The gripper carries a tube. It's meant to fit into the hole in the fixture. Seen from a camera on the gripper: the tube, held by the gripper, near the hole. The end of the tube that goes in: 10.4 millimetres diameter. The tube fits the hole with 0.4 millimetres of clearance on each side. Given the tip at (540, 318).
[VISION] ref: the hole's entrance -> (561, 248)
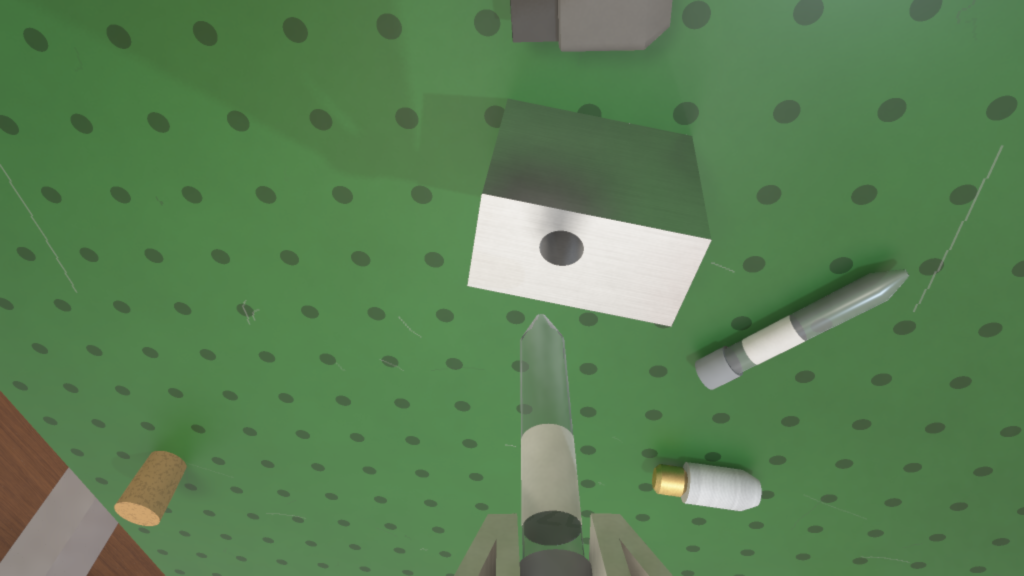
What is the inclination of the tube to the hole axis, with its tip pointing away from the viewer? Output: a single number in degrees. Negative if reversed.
5

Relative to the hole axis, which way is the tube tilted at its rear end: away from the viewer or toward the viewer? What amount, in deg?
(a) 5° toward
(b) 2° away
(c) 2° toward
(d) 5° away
a

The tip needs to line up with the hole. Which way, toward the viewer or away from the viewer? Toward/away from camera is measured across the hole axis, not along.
Toward

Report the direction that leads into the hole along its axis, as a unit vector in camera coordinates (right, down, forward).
[0.12, -0.66, 0.74]

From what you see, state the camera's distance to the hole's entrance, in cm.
16.6 cm

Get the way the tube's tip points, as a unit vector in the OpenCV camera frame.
[0.01, -0.60, 0.80]

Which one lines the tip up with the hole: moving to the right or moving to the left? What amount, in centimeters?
0.32 cm right

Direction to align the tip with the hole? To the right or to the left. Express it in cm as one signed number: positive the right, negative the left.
0.32

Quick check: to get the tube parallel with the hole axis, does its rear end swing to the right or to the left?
Left

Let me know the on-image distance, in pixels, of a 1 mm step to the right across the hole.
4.0

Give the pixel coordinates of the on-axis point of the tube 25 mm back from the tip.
(544, 392)

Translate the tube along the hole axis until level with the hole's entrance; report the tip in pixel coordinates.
(545, 276)

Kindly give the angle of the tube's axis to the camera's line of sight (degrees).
39

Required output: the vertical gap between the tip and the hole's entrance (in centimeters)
1.58

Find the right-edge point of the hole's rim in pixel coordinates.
(583, 250)
